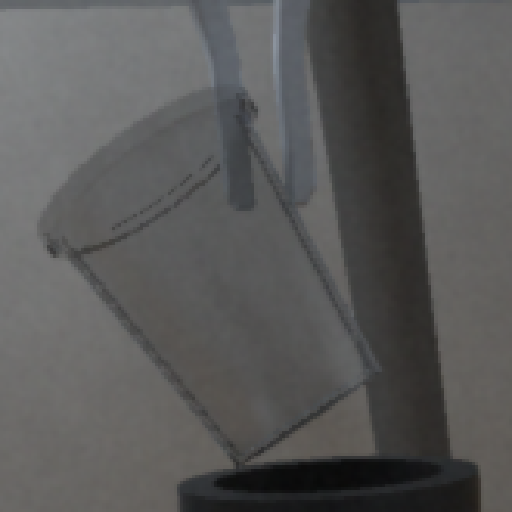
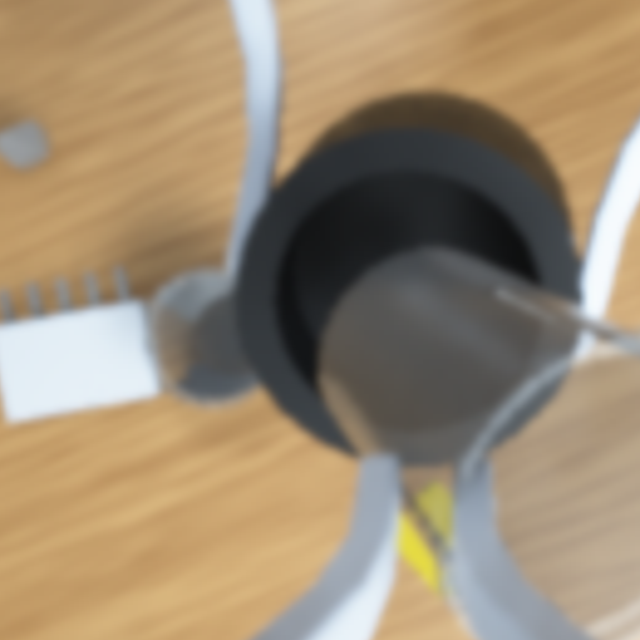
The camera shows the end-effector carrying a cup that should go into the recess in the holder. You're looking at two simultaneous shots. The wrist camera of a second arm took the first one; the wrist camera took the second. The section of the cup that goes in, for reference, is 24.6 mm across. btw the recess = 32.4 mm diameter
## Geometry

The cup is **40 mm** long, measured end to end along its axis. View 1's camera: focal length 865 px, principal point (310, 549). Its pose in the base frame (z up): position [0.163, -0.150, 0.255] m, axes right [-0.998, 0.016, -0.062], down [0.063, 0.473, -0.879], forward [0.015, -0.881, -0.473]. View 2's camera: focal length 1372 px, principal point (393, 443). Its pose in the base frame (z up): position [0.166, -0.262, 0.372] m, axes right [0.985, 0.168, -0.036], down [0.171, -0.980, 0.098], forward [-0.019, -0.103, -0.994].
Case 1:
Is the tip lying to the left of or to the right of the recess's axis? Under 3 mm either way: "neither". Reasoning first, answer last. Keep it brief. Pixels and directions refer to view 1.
Tip at (308, 419), recess at (327, 474)
Gap along the axis ≈ 7.7 mm
Pushed straight in, it lands at (311, 472)
Its miss has a component of 15.6 px to the left
Scale that way ≈ 7.0 px/mm
Offset = 15.6 / 7.0 = 2.2 mm
Final answer: neither
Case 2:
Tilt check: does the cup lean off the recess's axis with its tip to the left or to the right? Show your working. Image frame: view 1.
Tip at (308, 419)
30 mm back along its center line: (187, 234)
If it were straight, that would be at (293, 195)
The difference has a component of 110.0 px to the left
At about 7.34 px/mm, that's 110.0 / 7.34 = 15.0 mm
Its rear end leans asin(15.0 / 30) = 30° that way, so its tip points to the right
Final answer: right
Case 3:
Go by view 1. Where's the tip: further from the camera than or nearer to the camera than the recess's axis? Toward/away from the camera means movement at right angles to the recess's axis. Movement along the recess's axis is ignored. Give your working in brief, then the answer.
View 1: tip at (308, 419), recess at (327, 474)
View 2: tip at (418, 351), recess at (408, 305)
Let g be the gap along the axis, d the offset away from view 1's camera, and s the offset to the right in view 1
s ≈ -2.2 mm
In view 1 it looks 8.0 mm out along the axis: 0.99 g + 0.13 d = 8.0
In view 2 it looks 4.7 mm out along the axis: 0.27 g + 0.96 d + 0.09 s = 4.7
Solving: g = 7.7 mm, d = 2.9 mm
Final answer: further
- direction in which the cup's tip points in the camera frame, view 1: [0.55, 0.82, 0.16]
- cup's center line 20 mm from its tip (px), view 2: (501, 421)
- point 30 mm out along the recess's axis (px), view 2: (386, 386)
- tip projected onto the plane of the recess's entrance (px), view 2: (422, 332)
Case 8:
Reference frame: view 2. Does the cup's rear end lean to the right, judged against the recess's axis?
yes
